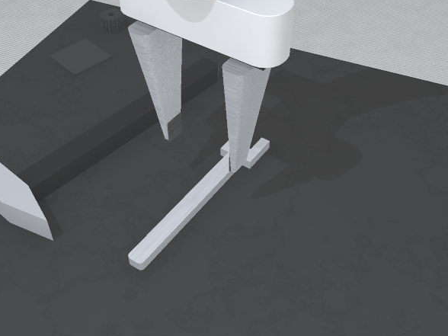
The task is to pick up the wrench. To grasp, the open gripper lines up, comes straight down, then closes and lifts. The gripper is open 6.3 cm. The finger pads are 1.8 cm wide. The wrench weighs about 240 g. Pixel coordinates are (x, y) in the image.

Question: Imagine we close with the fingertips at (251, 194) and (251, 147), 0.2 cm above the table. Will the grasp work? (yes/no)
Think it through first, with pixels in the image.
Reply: Way in: a finger hits the wrench at (260, 142).
Answer: no
